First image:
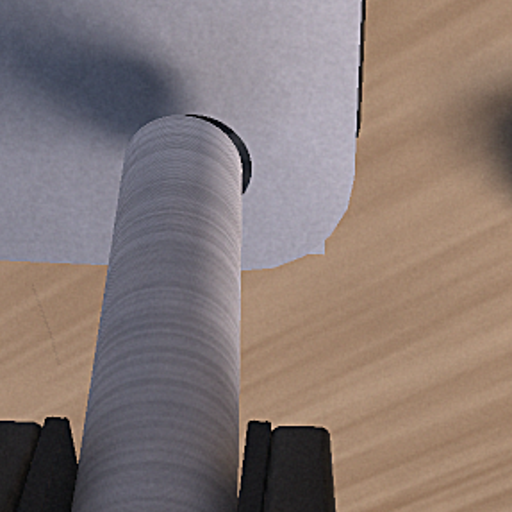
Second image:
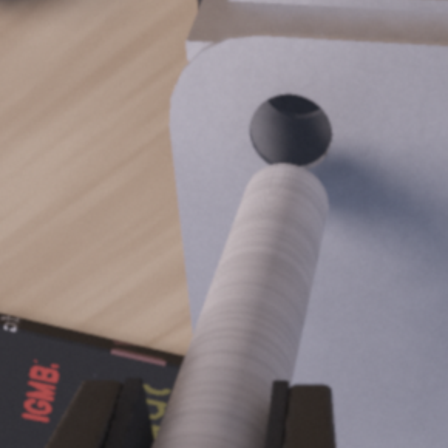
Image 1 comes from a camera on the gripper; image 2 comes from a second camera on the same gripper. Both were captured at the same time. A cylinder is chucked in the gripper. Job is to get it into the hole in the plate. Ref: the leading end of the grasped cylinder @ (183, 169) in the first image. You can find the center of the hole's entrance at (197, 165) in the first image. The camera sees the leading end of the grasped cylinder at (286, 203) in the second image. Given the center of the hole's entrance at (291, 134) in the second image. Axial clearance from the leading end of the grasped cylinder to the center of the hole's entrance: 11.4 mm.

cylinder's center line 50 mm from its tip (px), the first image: (158, 479)
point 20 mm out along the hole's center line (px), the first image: (177, 256)
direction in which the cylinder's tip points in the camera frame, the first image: [-0.08, -0.69, 0.72]
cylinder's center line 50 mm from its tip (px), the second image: (223, 422)
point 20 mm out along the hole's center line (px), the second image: (282, 197)
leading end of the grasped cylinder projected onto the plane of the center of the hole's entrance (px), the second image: (291, 167)
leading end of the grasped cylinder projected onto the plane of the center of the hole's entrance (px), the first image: (194, 121)

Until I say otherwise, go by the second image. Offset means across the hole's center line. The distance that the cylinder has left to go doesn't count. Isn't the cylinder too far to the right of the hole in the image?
Yes

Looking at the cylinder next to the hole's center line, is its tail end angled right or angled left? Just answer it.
left

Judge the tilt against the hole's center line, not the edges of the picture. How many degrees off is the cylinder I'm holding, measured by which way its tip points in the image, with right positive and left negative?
4°

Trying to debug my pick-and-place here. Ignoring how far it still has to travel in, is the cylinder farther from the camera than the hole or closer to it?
Farther

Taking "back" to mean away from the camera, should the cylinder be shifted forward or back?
forward
